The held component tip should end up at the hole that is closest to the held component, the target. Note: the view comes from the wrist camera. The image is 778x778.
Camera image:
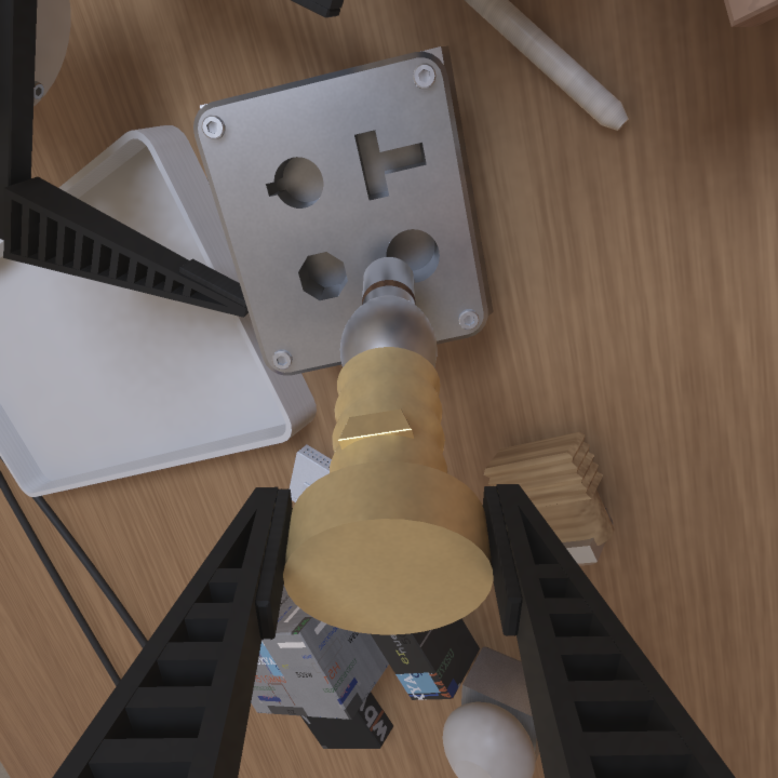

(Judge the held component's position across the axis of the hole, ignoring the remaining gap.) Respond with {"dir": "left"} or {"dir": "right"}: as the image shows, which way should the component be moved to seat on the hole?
{"dir": "right"}
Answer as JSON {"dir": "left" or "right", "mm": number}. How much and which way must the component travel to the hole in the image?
{"dir": "right", "mm": 6.2}
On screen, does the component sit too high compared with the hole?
No
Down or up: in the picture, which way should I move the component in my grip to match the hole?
up
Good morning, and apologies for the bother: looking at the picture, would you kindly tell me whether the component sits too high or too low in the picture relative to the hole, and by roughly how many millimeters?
Too low, by 2.6 mm
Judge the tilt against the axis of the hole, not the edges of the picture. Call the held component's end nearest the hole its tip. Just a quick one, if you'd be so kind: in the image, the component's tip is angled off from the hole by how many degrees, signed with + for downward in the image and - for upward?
-21°
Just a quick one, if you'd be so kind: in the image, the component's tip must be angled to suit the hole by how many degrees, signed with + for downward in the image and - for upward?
+21°
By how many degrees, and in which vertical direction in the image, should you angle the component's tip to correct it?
21° down
